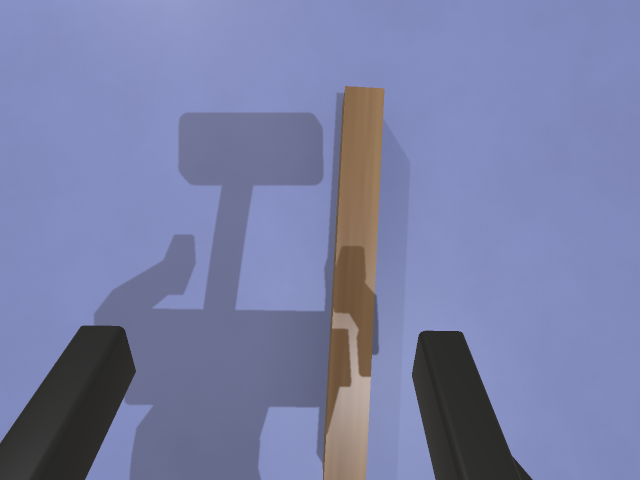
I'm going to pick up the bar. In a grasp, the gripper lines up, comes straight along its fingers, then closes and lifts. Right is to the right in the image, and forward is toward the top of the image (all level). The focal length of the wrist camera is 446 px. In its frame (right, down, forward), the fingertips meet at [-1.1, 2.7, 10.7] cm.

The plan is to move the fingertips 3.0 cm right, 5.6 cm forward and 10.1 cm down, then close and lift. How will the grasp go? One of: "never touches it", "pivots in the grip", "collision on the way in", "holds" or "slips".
holds

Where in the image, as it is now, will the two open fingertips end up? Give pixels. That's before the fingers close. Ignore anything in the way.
[285, 194] and [428, 197]

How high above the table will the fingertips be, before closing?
2.5 cm
